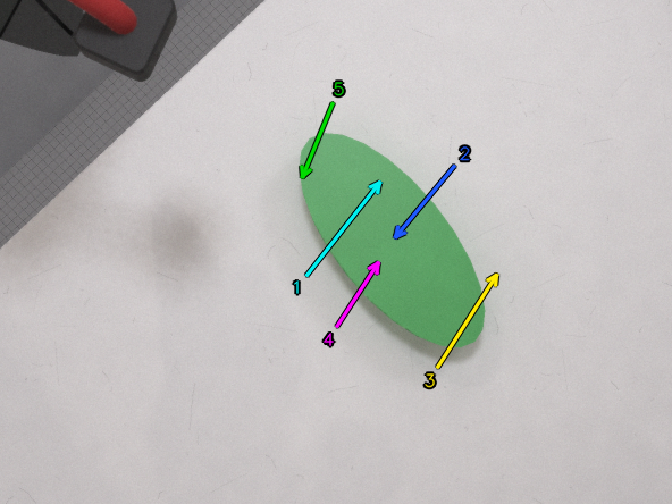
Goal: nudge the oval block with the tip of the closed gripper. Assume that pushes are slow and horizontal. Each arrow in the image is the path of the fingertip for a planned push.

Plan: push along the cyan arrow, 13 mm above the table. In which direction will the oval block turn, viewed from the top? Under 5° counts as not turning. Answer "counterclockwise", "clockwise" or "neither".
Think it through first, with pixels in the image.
The push goes from (306, 275) to (379, 182).
In the image, it goes mostly up.
The center of mass is at (390, 241).
The push's line passes left of the center of mass.
Pushing up, left of the center of mass, turns it clockwise.
Answer: clockwise
